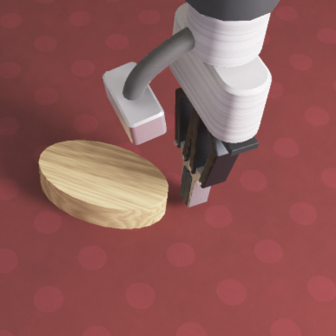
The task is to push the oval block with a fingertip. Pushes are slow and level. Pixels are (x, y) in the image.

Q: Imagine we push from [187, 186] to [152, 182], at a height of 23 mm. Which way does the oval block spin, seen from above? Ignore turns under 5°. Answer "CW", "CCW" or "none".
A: none
